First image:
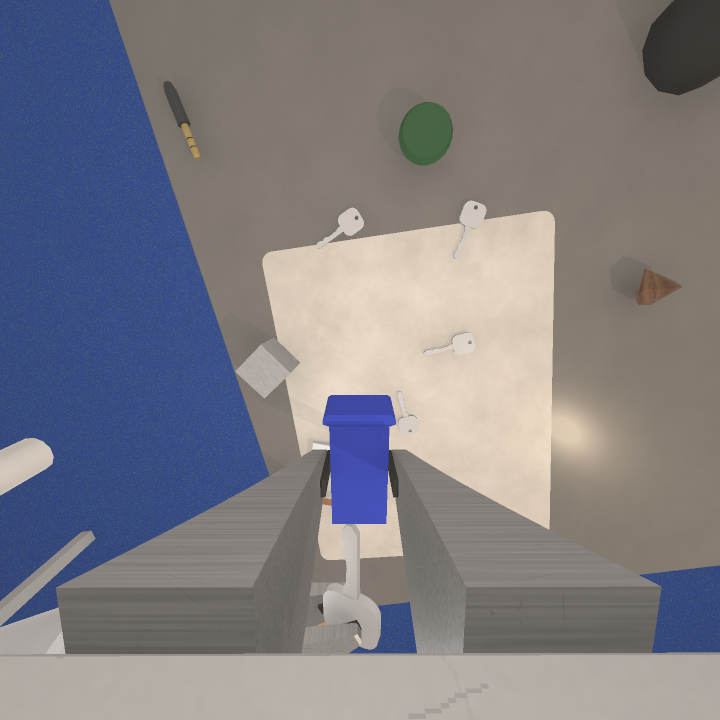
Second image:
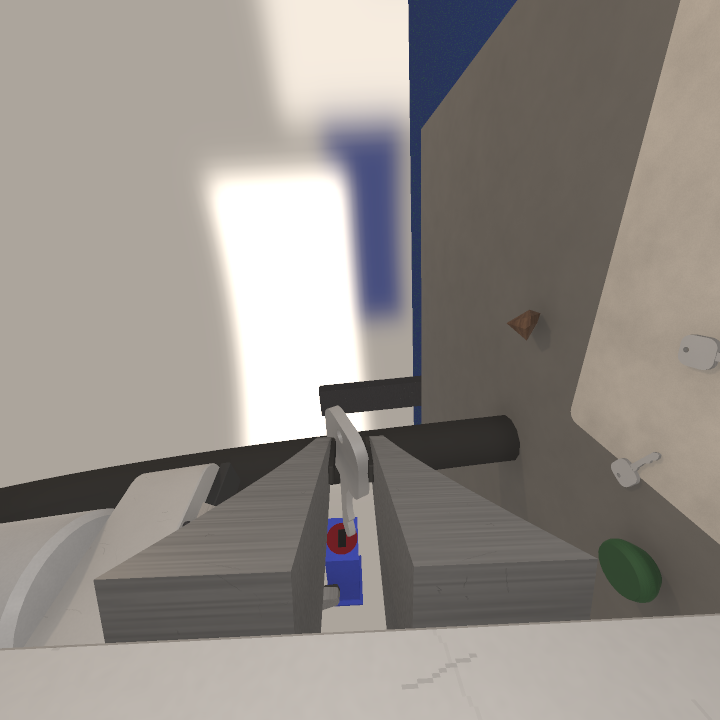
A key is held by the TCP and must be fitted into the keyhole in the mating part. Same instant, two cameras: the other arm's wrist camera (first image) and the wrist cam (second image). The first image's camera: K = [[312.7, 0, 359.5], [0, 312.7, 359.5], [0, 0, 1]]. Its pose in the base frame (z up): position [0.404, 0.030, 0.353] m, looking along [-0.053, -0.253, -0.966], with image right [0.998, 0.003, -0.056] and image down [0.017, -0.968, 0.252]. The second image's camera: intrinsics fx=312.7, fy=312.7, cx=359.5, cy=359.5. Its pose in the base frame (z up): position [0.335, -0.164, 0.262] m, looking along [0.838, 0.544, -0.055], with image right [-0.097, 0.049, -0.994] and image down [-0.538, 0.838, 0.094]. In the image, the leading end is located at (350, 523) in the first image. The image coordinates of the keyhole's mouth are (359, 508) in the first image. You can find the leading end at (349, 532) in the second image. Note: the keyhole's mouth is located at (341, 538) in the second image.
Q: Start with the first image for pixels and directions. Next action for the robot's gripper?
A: Turn the key 25 deg clockwise, as seen from its rear end. Move the key 3 mm right and 3 mm closer to the camera. Then slide it straight in.

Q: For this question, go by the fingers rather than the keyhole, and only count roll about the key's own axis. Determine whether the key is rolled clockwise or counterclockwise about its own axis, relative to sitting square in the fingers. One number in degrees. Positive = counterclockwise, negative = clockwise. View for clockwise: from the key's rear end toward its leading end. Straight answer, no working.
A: 25
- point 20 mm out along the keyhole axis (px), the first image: (359, 557)
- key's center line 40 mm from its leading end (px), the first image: (351, 609)
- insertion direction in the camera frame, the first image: [0.00, -0.96, -0.29]
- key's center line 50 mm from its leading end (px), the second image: (345, 434)
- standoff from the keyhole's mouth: 9 mm
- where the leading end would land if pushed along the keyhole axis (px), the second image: (350, 545)
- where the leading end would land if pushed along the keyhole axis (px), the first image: (350, 501)
